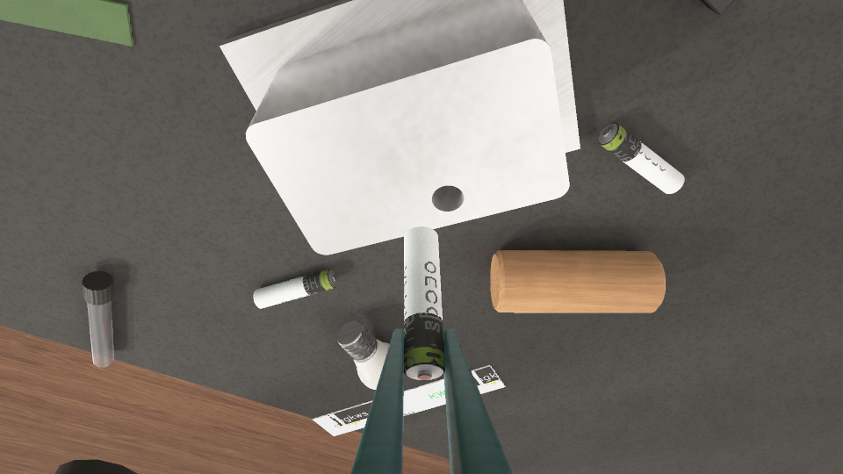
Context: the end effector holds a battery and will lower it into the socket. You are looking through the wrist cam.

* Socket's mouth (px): (447, 198)
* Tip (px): (420, 236)
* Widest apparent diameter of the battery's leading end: 33 px
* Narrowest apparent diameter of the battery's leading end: 20 px
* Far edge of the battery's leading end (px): (422, 246)
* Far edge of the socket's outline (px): (448, 211)
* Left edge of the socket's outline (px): (431, 199)
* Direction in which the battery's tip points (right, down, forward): [-0.02, -0.78, 0.62]
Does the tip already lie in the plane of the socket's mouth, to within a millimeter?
No
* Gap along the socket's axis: 20.2 mm
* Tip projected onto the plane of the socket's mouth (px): (420, 197)
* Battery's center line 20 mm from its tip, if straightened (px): (422, 283)
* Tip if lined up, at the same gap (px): (451, 237)
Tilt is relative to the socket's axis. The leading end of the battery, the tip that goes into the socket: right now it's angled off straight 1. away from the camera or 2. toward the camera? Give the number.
2
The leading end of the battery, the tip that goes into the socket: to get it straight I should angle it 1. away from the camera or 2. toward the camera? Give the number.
1
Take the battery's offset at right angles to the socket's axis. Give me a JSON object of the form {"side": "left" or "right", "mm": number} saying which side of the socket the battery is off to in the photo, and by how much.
{"side": "left", "mm": 9.4}
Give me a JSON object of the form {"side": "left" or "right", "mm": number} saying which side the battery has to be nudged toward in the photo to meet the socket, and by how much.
{"side": "right", "mm": 9.4}
